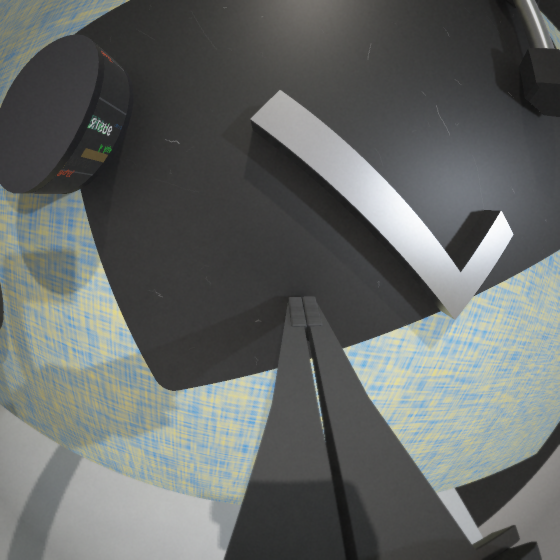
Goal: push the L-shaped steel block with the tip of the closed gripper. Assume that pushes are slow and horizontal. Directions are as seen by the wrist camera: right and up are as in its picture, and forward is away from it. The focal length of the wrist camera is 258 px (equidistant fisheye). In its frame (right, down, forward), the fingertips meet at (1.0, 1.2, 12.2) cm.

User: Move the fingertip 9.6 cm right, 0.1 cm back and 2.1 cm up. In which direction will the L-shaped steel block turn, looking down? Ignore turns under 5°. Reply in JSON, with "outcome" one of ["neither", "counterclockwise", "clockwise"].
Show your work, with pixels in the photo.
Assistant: The push goes from (301, 304) to (465, 264).
In the photo, it goes mostly right.
The center of mass is at (413, 223).
The push's line passes below the center of mass.
Pushing right, below the center of mass, turns it counterclockwise.
Answer: {"outcome": "counterclockwise"}
